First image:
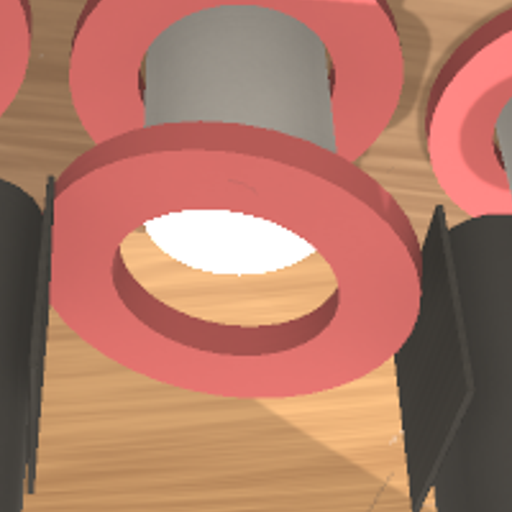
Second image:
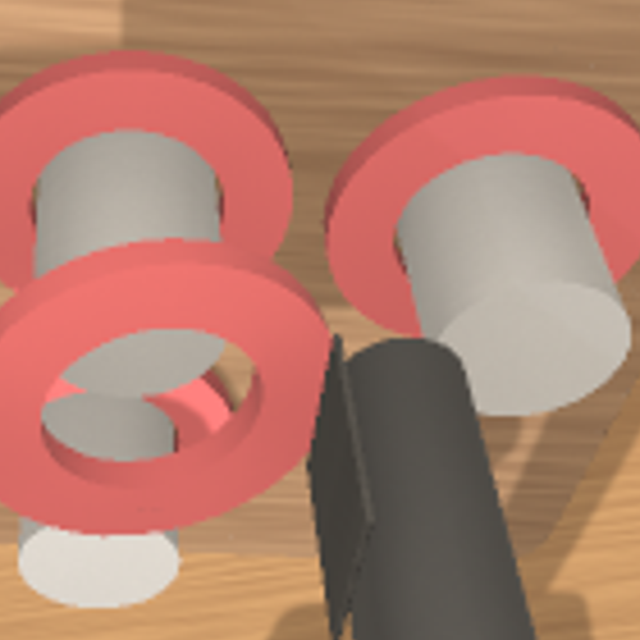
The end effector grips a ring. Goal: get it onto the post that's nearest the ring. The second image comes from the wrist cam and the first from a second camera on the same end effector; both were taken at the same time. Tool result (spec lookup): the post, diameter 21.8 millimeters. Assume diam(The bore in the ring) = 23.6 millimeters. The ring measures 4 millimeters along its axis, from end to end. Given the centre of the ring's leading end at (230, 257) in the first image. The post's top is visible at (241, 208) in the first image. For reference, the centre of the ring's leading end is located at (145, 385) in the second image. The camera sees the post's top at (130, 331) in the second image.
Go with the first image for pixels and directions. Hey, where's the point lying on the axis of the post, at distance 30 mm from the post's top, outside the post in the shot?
(249, 439)

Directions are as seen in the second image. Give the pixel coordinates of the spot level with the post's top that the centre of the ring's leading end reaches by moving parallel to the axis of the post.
(143, 334)

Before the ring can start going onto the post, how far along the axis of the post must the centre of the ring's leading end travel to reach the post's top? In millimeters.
7.6 mm

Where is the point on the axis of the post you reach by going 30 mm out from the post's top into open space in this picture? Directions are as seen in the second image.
(135, 558)

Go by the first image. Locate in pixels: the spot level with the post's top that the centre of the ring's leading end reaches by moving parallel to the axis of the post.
(228, 204)

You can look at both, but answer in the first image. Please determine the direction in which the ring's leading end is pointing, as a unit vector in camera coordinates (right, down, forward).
[0.17, -0.74, 0.65]

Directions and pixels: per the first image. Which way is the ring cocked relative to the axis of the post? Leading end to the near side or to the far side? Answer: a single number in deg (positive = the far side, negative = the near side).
-2

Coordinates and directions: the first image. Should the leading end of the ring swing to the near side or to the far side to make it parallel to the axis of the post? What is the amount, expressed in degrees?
Far side, 2°

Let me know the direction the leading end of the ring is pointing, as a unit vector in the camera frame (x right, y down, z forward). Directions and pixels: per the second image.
[-0.15, -0.67, 0.72]

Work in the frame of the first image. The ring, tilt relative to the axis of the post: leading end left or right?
Right

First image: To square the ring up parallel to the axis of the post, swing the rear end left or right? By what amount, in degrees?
Right, 9°

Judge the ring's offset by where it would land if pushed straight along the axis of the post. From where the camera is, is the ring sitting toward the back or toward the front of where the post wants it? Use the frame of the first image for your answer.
front
